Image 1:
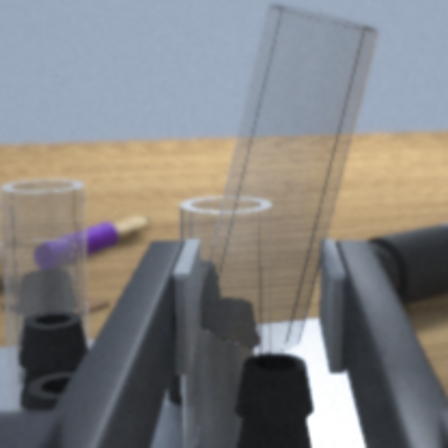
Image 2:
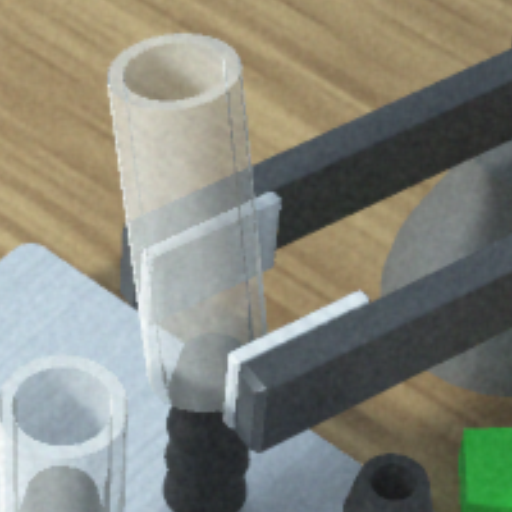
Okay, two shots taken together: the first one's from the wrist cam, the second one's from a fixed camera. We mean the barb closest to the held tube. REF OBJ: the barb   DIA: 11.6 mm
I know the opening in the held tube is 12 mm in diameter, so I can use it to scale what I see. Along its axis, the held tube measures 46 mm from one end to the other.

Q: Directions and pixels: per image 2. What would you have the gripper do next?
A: Swing the held tube's rear end 8° to the right and 10° nearer to the camera, pivoting on its lower end. Move the held tube 5.3 mm further from the camera. Then push it straight on.
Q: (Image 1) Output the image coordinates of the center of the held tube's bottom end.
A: (247, 330)
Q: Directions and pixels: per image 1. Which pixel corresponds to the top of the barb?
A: (275, 363)
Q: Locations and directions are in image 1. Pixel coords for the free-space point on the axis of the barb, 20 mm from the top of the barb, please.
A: (275, 224)
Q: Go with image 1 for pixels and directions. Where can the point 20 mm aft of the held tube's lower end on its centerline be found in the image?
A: (279, 197)
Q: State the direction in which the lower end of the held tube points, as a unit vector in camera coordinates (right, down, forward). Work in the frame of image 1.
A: [-0.23, 0.96, 0.13]
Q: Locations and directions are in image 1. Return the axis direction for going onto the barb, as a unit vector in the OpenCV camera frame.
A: [0.00, 0.99, 0.14]
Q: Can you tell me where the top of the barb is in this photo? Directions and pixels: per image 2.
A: (214, 359)
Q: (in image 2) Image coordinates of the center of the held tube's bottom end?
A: (209, 373)
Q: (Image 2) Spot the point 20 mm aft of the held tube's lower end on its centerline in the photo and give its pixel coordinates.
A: (195, 248)
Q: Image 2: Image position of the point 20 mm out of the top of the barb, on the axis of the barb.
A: (222, 256)
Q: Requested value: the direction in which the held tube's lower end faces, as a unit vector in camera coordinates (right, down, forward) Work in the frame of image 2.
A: [0.10, 0.75, 0.66]
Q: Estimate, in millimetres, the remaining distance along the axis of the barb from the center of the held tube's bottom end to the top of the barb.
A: 3.7 mm
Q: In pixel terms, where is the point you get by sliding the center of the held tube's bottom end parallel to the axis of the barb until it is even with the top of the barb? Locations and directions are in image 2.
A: (208, 391)
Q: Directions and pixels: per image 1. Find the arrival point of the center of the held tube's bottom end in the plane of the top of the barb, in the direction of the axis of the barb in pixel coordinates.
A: (247, 354)
